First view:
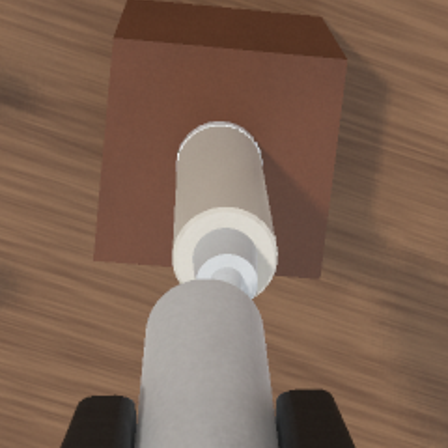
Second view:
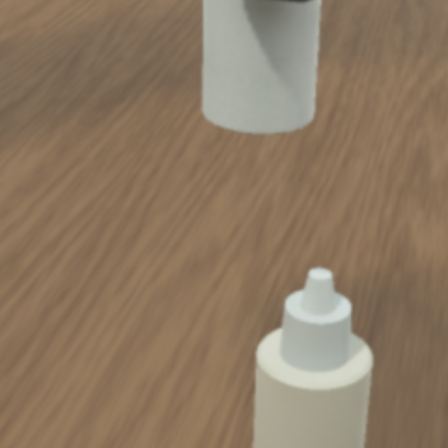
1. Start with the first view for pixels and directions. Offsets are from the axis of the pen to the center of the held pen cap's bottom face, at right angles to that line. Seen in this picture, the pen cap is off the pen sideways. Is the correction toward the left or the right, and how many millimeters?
Toward the right, 3.2 mm
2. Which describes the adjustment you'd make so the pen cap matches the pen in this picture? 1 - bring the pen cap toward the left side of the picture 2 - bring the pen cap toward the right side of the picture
2
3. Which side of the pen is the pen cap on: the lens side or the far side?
the lens side
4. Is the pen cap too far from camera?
No
